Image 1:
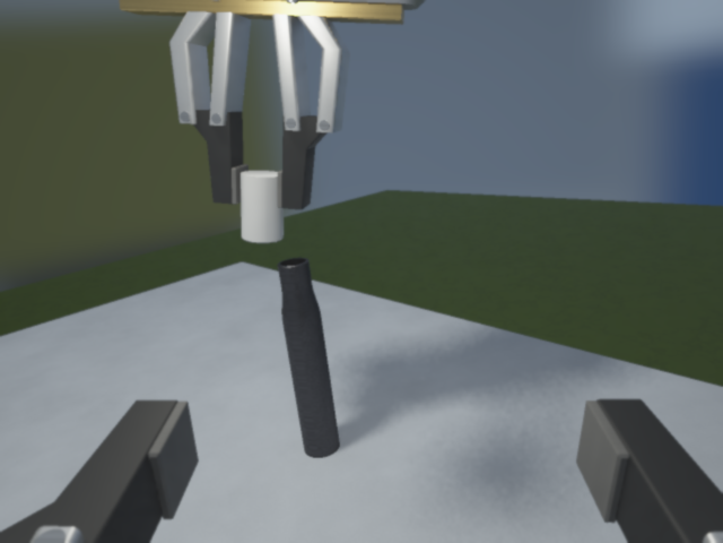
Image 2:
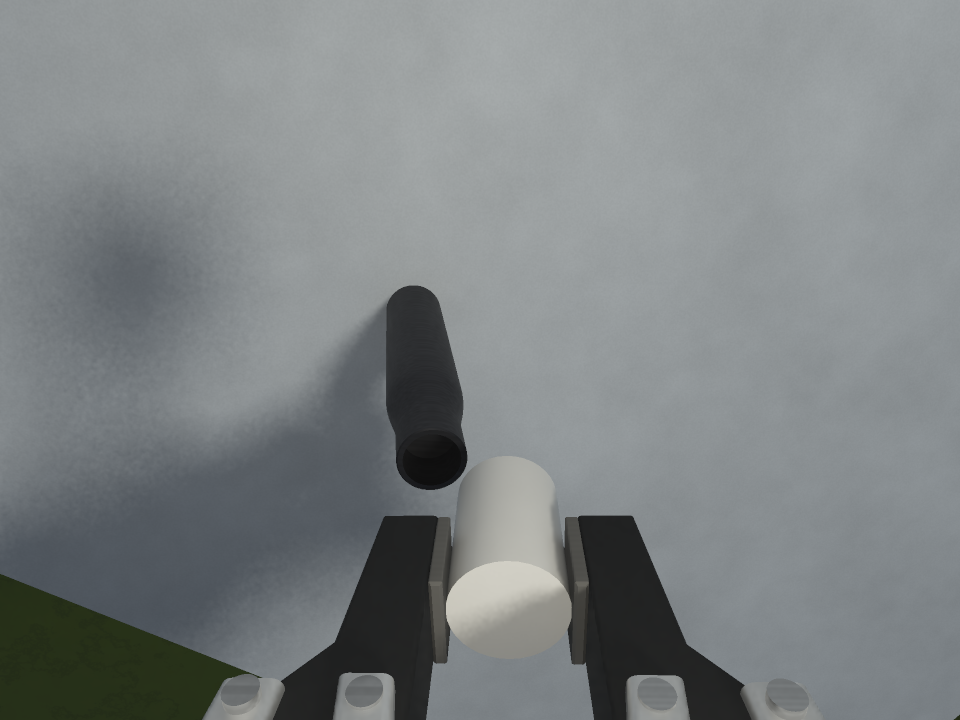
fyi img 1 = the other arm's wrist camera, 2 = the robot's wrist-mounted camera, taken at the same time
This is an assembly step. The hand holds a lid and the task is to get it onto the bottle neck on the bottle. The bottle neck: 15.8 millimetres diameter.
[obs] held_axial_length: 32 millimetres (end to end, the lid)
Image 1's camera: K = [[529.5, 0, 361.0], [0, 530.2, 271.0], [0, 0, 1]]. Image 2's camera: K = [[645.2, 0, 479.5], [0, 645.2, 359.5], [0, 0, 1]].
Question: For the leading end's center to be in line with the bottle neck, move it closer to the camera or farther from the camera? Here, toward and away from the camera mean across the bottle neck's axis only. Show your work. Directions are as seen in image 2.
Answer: Image 2: leading end at (507, 497), bottle neck at (432, 460)
Image 1: leading end at (262, 237), bottle neck at (293, 262)
Let g be the gap along the axis, d the offset away from image 2's camera, and s the offset to the right in image 2
s ≈ 14.0 mm
In image 2 it looks 9.7 mm out along the axis: 0.51 g + 0.85 d - 0.08 s = 9.7
In image 1 it looks 14.5 mm out along the axis: 0.97 g + 0.26 d + 0.04 s = 14.5
Solving: g = 13.1 mm, d = 4.9 mm
Final answer: closer
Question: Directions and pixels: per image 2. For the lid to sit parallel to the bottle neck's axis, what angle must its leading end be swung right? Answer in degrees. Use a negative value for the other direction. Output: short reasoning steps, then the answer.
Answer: Leading end at (507, 497)
30 mm back along its center line: (508, 604)
If it were straight, that would be at (538, 602)
The difference has a component of 30.0 px left
At about 6.12 px/mm, that's 30.0 / 6.12 = 4.9 mm
Its rear end leans asin(4.9 / 30) = 9° that way, so its leading end points right
Final answer: -9
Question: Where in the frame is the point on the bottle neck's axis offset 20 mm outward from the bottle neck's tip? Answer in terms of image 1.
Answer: (286, 222)
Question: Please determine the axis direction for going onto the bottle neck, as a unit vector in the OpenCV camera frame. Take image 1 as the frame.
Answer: [0.11, 0.95, 0.29]
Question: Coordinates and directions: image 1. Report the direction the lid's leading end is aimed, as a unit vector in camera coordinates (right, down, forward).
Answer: [-0.05, 0.95, 0.32]
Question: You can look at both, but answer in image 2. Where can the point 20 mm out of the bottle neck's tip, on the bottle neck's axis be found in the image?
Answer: (438, 514)
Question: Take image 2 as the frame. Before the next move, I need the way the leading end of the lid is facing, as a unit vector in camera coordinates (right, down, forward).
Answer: [0.03, -0.38, 0.92]
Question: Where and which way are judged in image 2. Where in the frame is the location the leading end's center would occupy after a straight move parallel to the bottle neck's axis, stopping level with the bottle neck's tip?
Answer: (497, 464)
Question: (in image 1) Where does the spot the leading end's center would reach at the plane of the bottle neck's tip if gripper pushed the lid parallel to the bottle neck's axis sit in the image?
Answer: (267, 262)
